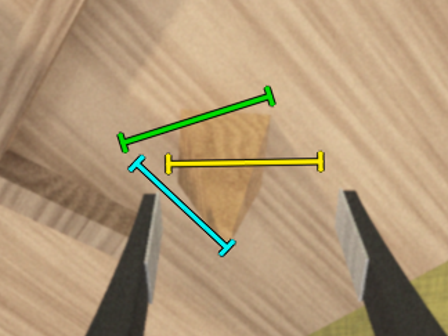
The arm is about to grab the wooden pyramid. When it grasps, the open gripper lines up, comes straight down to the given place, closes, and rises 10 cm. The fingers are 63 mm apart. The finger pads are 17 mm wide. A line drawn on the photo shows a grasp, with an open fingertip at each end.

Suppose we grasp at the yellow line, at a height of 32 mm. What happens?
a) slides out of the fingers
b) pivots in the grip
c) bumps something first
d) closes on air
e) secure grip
e
